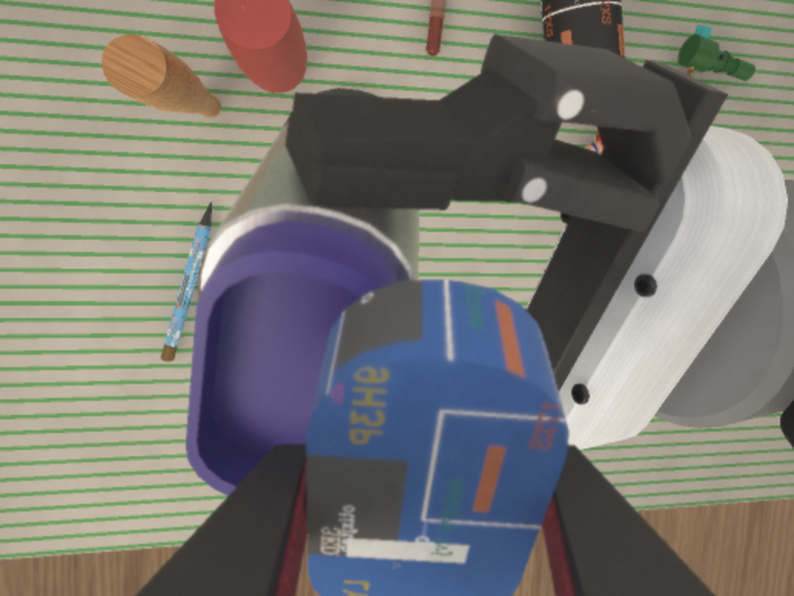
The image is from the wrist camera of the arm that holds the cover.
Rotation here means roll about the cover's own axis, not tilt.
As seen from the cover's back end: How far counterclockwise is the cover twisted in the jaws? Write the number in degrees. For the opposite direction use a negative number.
-5.9
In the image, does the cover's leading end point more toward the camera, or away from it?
away
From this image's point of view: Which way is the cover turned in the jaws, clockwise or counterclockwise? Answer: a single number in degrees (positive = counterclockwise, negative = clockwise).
-5.9
